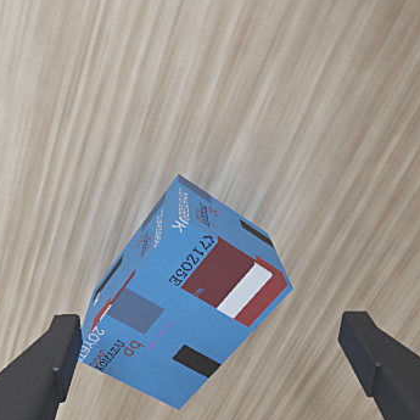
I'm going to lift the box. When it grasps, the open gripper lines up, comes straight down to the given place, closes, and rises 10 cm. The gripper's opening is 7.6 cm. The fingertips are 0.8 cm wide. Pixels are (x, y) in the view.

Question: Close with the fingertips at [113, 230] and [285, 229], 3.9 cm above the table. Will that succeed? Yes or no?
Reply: No
